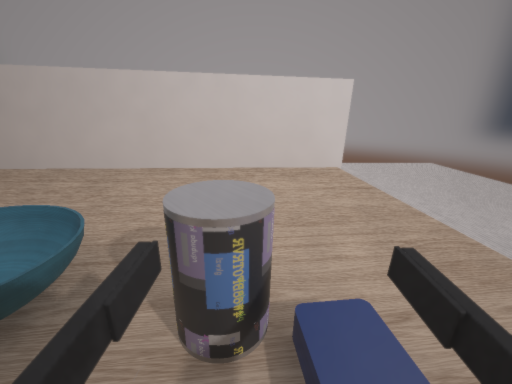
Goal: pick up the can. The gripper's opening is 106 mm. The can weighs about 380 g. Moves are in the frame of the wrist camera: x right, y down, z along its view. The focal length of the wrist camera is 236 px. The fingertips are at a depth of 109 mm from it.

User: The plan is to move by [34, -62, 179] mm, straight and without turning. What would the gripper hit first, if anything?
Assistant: The can
